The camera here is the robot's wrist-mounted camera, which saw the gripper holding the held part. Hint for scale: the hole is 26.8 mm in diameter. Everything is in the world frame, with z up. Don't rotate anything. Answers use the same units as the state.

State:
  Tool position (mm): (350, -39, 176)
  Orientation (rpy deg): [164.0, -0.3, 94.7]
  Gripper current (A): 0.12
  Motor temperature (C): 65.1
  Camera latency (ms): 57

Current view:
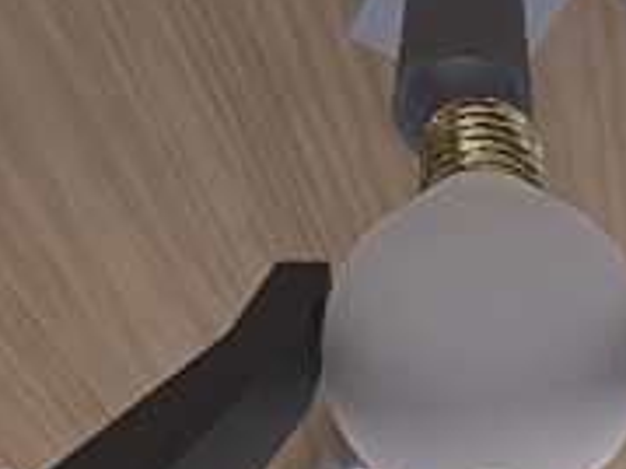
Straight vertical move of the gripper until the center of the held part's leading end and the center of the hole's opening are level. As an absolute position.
(350, -39, 162)

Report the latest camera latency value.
57 ms
